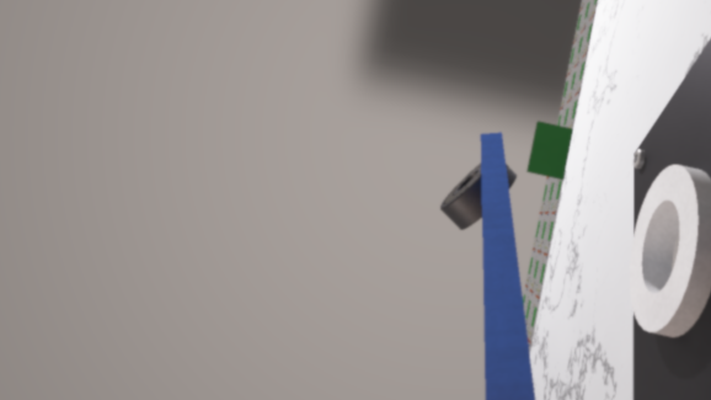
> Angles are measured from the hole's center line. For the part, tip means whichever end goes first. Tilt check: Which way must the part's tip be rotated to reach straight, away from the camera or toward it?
The tip must be rotated 9° toward the camera.
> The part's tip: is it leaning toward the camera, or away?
away
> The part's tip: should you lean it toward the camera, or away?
toward
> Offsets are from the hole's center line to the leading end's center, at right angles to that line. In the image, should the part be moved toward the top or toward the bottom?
Bottom
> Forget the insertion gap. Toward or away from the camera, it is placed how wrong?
Too far away from the camera
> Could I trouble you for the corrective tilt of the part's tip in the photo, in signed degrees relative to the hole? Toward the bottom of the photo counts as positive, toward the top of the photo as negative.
-33°
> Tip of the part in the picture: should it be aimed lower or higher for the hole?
higher
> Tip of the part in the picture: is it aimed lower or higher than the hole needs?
lower
